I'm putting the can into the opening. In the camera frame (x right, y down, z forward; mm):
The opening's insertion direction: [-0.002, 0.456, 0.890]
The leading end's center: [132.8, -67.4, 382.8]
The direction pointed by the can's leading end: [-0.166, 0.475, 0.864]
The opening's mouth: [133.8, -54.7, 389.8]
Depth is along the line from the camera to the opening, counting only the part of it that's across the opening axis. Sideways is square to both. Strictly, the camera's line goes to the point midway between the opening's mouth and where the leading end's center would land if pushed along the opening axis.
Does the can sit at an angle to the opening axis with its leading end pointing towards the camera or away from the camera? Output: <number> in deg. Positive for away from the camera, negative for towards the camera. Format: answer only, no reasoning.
-6
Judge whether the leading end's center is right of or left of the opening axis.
left
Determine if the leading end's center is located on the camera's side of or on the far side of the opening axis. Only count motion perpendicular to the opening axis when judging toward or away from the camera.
far side
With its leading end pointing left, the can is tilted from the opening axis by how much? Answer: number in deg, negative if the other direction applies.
7
